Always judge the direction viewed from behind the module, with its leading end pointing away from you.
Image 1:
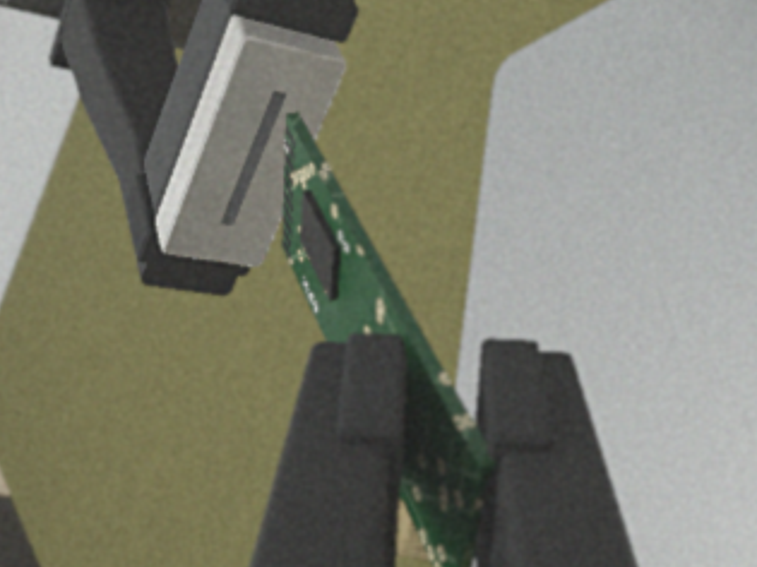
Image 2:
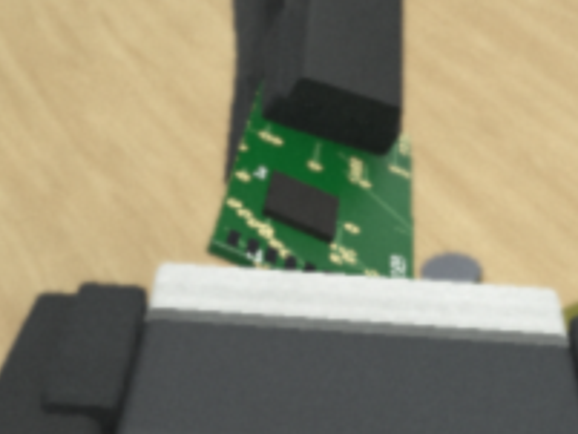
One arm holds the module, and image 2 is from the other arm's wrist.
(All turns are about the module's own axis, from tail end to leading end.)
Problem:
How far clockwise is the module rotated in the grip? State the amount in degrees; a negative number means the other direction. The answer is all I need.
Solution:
3
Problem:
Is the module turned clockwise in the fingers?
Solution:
Yes
